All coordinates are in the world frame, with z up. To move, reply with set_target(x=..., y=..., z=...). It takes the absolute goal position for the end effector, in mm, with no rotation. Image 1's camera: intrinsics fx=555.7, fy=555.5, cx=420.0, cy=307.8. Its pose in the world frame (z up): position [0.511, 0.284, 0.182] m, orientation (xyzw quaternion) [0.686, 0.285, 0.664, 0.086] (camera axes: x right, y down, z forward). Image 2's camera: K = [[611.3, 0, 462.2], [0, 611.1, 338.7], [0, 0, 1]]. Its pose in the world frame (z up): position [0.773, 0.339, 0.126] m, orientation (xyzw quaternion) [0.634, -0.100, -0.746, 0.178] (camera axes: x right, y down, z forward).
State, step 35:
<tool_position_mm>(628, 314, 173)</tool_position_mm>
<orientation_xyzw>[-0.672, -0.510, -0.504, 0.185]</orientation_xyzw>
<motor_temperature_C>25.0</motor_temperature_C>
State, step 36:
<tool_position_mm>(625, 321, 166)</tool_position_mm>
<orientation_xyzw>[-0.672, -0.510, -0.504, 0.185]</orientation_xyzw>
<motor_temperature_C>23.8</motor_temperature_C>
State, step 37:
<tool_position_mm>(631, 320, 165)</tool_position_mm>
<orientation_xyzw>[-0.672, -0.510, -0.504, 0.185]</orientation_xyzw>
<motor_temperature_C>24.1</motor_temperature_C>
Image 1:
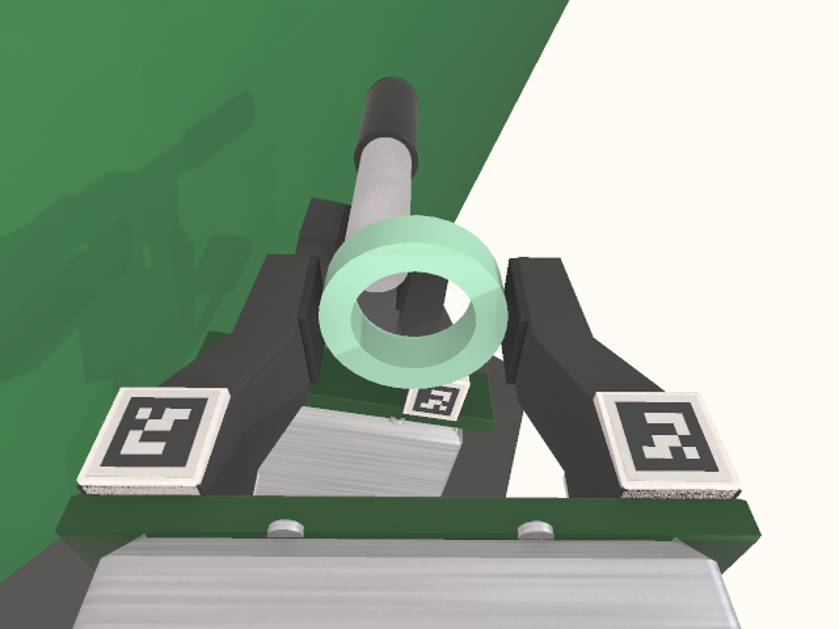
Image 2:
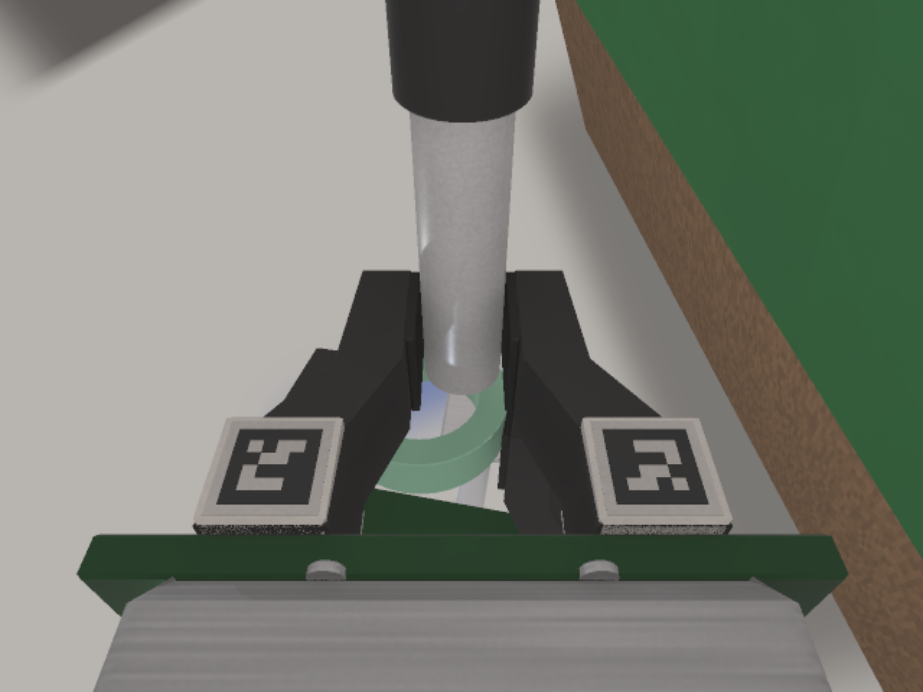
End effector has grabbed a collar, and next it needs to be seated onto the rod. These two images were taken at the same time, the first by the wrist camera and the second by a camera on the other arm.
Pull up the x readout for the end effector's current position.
631

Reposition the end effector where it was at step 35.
set_target(x=628, y=314, z=173)

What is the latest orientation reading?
[-0.672, -0.510, -0.504, 0.185]

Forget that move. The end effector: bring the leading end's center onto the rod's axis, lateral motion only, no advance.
set_target(x=630, y=316, z=156)
